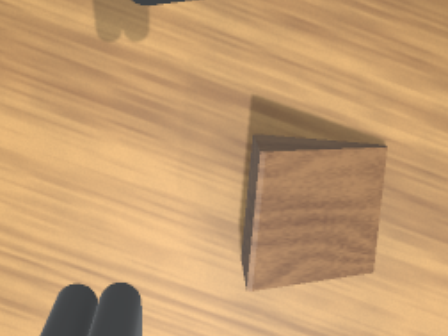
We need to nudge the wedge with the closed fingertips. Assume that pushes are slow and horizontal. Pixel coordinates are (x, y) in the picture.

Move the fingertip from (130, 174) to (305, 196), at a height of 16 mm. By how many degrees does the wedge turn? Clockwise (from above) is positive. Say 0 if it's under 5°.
18

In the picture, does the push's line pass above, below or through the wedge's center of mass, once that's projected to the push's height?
Above it
